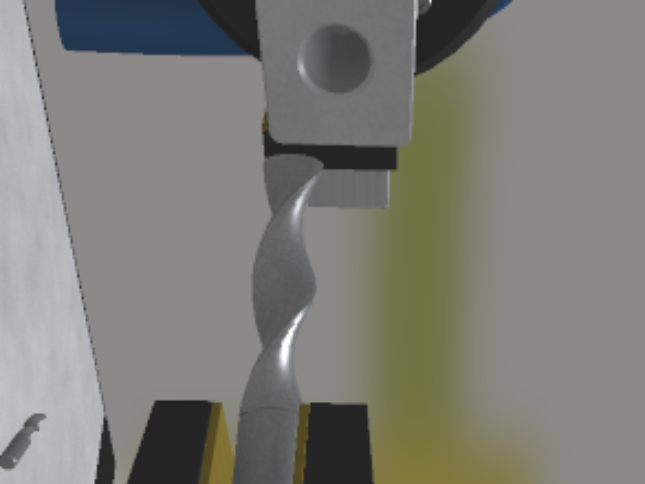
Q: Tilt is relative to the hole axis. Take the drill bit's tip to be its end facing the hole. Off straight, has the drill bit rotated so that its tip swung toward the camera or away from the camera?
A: Toward the camera

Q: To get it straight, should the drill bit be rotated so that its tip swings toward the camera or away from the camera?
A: Away from the camera

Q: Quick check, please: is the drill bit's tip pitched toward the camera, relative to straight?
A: Yes

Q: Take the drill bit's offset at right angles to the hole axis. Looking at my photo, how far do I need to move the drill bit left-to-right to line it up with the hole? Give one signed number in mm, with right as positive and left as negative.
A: +4.4 mm

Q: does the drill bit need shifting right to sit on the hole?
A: yes

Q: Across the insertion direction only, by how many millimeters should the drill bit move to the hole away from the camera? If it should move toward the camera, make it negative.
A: -2.3 mm

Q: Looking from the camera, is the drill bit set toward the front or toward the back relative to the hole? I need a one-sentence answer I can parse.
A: It is set toward the back.
